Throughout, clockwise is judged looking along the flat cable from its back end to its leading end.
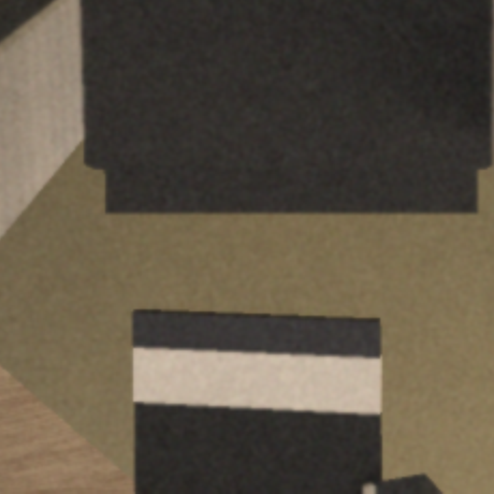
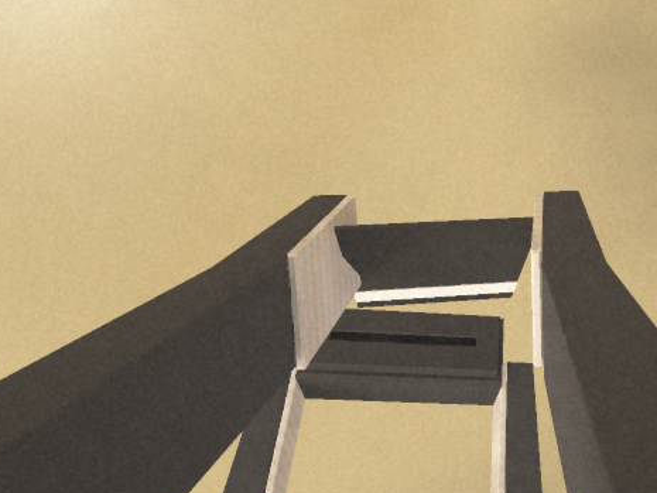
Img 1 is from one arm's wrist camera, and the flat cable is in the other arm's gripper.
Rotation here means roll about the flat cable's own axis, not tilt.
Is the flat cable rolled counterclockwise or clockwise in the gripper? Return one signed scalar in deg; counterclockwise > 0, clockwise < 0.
6

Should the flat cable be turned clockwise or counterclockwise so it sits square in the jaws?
Clockwise
